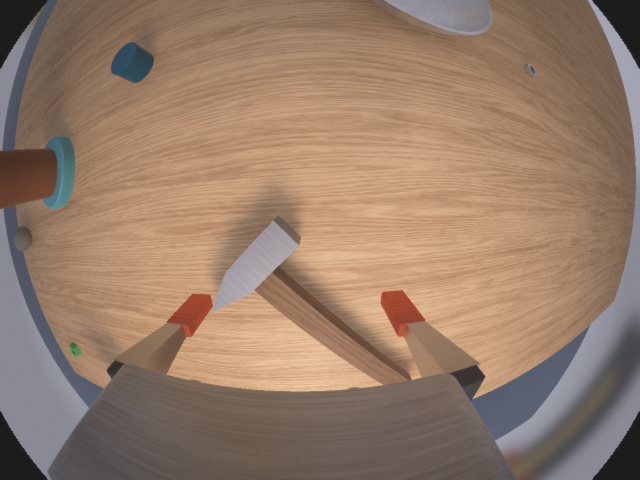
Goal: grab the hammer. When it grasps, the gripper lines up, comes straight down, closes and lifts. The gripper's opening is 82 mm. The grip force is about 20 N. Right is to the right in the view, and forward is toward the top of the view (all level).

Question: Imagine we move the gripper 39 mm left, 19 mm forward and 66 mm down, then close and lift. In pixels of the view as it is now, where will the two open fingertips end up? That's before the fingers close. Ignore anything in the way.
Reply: (198, 233) and (302, 229)

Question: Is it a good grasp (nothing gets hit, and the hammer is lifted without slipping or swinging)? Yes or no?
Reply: No

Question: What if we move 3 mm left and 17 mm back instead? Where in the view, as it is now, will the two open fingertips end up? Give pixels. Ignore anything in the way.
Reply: (214, 328) and (371, 327)

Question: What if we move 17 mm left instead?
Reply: (184, 298) and (346, 299)

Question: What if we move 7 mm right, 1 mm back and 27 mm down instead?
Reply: (241, 280) and (379, 276)

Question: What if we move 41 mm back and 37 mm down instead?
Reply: (243, 324) and (359, 322)

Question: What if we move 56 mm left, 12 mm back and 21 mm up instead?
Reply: (118, 327) and (255, 349)

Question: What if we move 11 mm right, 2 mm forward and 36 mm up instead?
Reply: (202, 347) and (436, 339)
